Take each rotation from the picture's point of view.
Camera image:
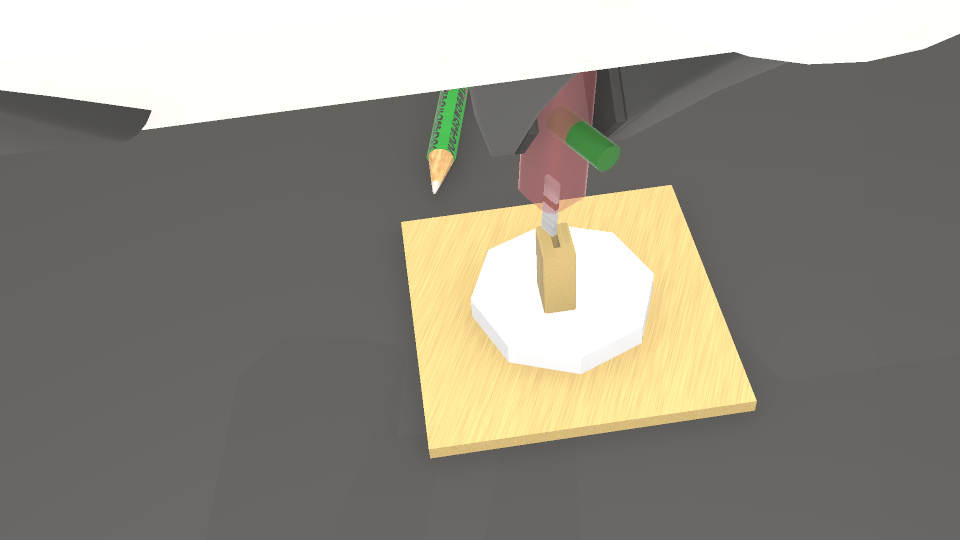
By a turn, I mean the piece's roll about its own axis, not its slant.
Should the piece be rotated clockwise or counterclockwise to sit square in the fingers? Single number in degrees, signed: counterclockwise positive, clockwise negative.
-30
